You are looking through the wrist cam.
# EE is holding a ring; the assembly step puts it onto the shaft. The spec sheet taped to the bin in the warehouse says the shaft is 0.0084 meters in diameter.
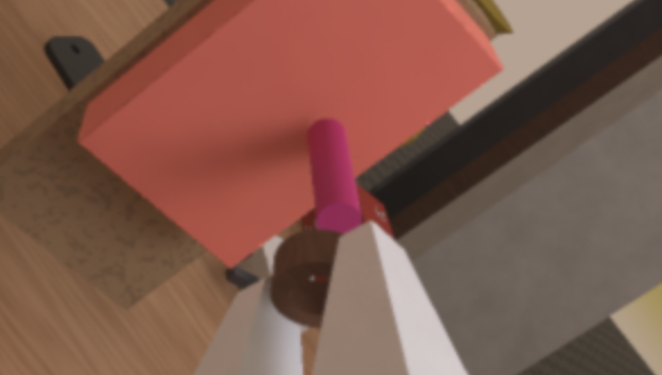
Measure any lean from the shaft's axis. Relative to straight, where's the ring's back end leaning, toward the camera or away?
It's leaning away from the camera.
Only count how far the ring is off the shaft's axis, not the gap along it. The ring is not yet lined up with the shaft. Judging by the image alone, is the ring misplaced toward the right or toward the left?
Toward the left
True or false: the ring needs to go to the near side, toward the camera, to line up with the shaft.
False
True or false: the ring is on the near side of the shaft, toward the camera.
True
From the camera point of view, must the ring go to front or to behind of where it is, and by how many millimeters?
To behind, 3.4 mm
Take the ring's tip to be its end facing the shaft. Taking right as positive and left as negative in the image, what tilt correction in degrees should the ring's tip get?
-7°
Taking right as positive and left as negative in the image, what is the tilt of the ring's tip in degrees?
7°
